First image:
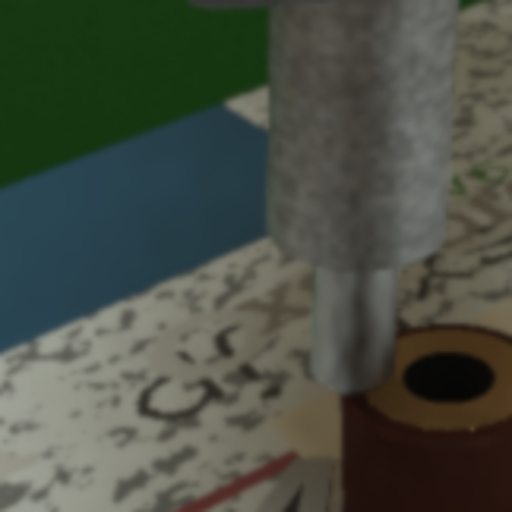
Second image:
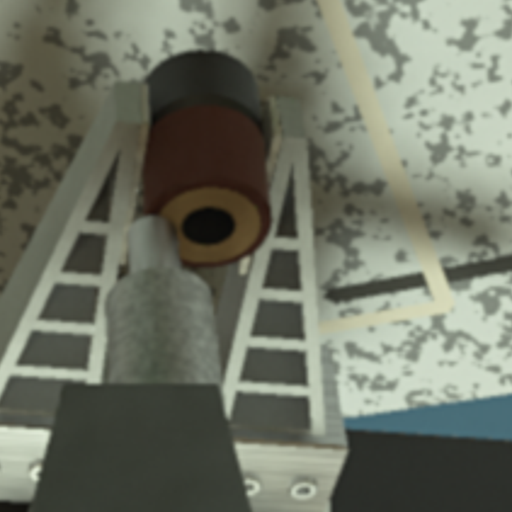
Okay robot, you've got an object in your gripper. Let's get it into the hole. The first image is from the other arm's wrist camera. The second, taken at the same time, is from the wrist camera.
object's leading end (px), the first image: (352, 377)
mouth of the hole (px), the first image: (448, 377)
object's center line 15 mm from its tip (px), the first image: (359, 168)
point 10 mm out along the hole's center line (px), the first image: (448, 239)
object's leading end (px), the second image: (151, 228)
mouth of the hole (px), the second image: (208, 226)
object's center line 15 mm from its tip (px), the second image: (161, 333)
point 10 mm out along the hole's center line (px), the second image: (212, 292)
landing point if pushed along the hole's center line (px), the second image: (151, 225)
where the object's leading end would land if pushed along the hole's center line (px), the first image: (352, 383)

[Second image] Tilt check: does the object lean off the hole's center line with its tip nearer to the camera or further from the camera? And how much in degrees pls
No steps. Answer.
1 degree nearer

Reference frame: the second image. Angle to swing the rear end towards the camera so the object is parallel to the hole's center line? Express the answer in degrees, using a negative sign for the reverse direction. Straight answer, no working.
1

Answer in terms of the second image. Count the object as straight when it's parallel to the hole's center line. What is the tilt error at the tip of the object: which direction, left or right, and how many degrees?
Left, 2°

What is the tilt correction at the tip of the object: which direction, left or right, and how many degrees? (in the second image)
Right, 2°

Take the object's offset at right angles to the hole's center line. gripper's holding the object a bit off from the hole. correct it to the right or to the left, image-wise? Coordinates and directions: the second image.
to the right
